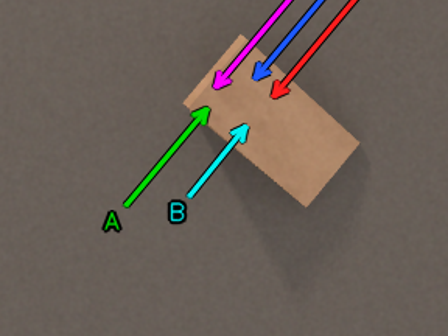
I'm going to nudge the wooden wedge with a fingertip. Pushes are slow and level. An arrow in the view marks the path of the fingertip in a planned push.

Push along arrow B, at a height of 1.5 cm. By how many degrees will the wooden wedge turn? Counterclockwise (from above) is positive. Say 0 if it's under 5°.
0
